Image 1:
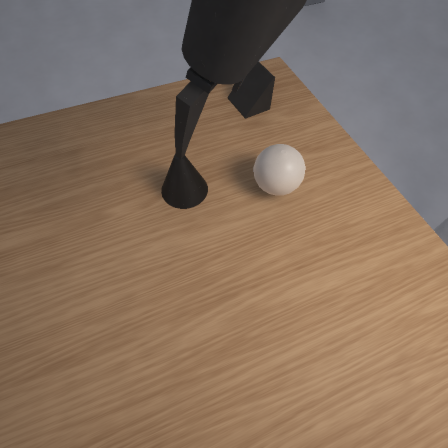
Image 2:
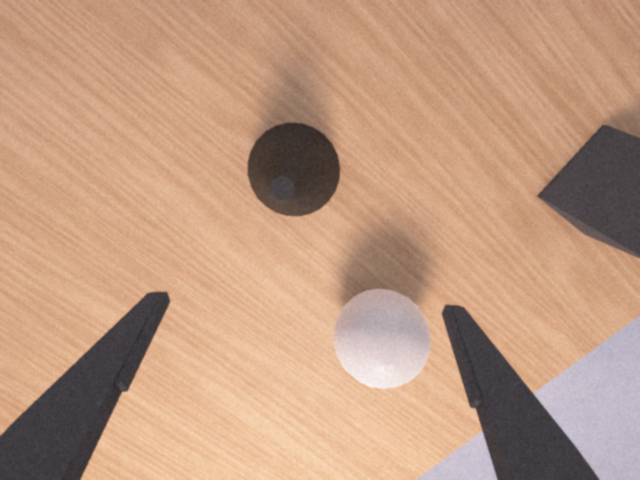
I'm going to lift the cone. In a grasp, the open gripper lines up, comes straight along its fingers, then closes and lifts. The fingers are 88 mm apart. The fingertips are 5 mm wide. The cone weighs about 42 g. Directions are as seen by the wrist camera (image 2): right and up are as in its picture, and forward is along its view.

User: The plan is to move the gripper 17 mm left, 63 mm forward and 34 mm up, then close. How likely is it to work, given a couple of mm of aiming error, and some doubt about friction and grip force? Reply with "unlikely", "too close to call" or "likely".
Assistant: unlikely

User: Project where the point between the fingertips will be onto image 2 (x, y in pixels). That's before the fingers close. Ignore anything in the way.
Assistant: (277, 212)

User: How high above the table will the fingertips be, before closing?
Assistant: 28 mm

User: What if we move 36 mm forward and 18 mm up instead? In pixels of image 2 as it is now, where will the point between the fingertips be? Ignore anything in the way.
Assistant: (309, 245)

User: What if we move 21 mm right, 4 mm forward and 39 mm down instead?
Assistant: (368, 418)
